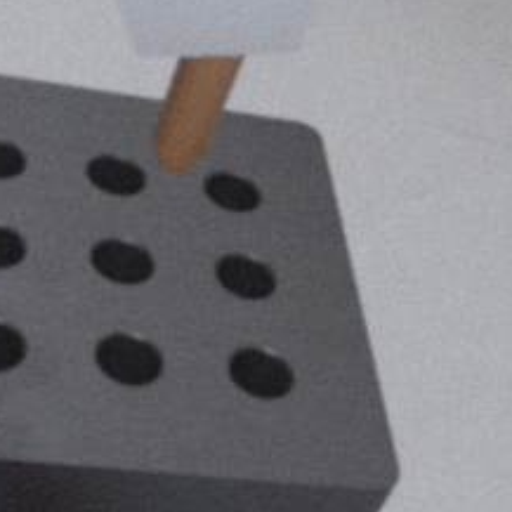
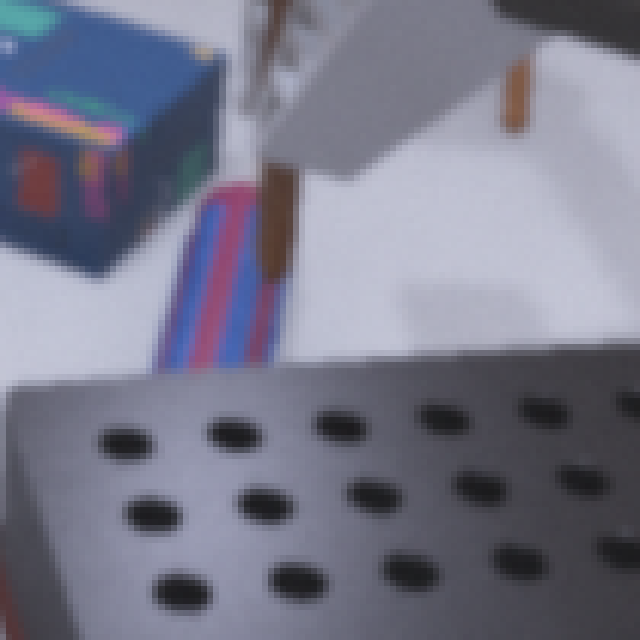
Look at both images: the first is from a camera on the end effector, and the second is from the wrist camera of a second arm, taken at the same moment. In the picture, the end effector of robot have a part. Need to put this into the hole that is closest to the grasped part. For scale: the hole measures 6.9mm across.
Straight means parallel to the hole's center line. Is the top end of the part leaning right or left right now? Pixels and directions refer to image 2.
Left

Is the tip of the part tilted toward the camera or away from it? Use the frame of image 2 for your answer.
toward

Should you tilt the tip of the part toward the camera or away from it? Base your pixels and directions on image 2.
away

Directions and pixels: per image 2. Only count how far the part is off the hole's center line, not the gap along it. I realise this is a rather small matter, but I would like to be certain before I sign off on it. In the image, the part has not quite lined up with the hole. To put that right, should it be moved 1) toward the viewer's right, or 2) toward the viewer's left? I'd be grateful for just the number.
2

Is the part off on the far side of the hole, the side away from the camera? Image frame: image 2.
No
